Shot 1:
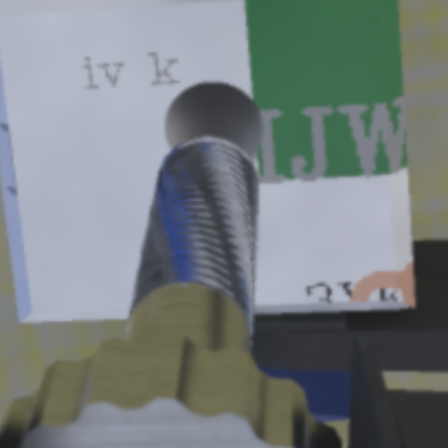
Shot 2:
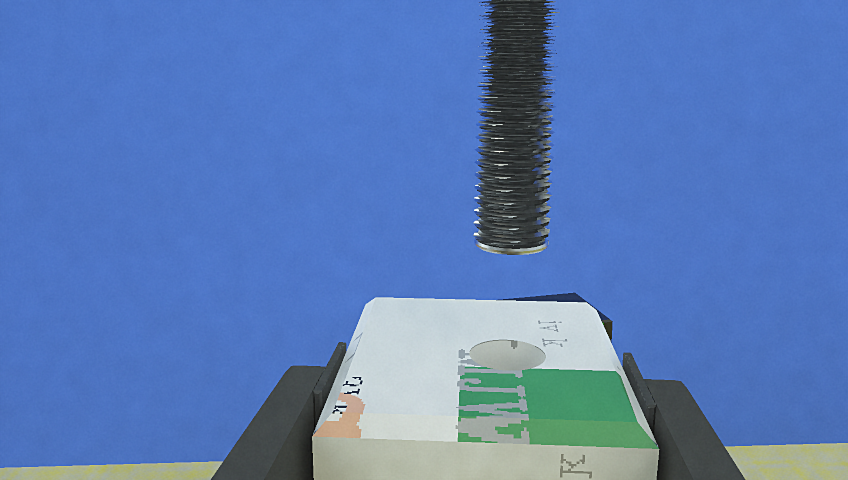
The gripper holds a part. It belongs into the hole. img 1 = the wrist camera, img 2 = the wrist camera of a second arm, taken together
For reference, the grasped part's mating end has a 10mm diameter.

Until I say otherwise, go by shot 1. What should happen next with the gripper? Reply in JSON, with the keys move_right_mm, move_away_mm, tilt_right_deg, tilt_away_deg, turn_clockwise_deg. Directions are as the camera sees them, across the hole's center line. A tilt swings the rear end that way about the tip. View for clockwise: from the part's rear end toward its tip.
{"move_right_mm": -0.2, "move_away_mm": 0.0, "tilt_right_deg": 0, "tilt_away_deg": 0, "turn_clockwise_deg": 0}
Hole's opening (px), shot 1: (213, 127)
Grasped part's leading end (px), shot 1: (208, 182)
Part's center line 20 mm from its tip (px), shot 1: (197, 270)
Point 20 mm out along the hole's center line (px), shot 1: (204, 200)
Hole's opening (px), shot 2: (507, 354)
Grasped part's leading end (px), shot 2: (511, 245)
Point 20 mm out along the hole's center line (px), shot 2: (512, 210)
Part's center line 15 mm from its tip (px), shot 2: (515, 129)
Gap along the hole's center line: 15 mm
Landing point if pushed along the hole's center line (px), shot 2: (507, 354)
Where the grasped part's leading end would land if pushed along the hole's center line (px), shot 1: (215, 127)
